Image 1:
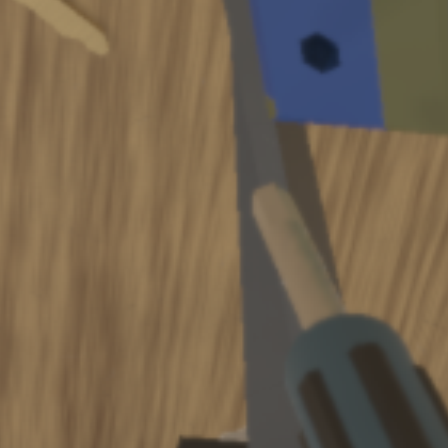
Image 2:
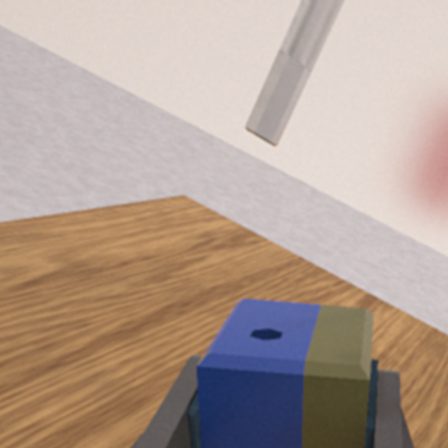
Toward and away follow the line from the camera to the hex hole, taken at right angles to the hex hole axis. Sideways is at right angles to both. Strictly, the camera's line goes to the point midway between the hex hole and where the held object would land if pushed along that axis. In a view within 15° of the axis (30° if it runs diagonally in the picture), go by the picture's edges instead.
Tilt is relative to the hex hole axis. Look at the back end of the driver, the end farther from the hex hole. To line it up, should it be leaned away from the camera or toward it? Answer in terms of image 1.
Away

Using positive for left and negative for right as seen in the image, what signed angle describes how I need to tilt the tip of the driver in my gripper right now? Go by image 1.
-18°

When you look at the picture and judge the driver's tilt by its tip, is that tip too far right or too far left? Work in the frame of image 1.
The tip is too far left.

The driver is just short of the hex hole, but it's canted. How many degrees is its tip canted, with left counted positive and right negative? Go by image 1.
+18°

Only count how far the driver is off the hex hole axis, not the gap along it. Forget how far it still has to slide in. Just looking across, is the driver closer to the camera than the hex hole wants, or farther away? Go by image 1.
farther away

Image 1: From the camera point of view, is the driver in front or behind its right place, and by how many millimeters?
Behind, 2.4 mm

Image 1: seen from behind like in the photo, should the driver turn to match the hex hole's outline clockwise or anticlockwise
anticlockwise

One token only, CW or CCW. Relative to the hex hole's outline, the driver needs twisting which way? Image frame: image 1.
CCW

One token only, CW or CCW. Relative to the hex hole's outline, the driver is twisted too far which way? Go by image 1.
CW

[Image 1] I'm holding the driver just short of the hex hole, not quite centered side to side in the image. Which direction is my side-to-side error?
Rightward.

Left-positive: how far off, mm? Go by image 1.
-0.8 mm
